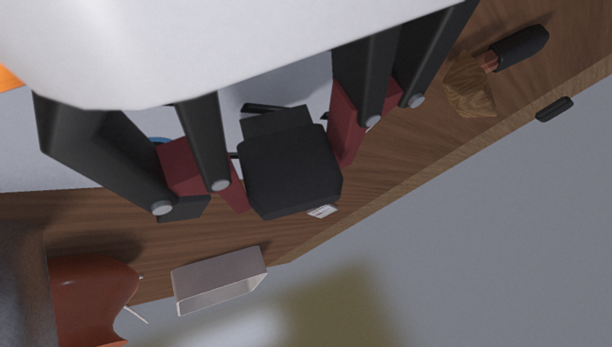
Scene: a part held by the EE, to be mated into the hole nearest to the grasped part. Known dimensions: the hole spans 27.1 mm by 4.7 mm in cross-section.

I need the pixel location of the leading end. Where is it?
(273, 114)

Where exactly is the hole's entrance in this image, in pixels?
(273, 110)

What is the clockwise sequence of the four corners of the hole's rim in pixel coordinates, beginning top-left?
(245, 103), (303, 109), (297, 116), (240, 111)

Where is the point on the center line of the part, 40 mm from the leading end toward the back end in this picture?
(301, 206)

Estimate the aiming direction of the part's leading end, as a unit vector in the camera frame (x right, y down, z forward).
[-0.28, -0.85, 0.45]

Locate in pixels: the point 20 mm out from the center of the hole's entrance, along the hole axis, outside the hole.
(290, 152)

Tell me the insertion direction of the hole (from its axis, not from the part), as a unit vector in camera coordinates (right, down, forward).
[-0.35, -0.85, 0.39]

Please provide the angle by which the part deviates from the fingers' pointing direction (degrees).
88°

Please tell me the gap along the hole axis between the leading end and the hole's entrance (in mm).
2.7 mm

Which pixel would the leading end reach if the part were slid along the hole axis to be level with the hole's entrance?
(271, 109)

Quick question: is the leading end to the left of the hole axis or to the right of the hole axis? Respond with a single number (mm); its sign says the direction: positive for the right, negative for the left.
-0.7

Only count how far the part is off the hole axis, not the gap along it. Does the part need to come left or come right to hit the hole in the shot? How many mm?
Right, 0.7 mm

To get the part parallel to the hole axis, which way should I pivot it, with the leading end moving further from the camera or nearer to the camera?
Nearer

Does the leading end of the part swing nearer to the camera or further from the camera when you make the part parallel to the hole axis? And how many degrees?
Nearer, 4°

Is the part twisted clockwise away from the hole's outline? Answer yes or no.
No

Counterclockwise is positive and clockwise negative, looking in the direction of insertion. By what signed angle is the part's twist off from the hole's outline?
+33°

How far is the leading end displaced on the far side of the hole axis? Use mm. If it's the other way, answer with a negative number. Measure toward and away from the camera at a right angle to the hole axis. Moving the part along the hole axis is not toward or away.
-1.4

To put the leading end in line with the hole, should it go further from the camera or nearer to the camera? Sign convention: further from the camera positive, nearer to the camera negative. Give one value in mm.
+1.4

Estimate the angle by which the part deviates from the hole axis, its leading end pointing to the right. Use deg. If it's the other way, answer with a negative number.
+4

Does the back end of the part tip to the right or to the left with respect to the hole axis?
Left

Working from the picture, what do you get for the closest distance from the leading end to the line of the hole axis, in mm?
1.6 mm
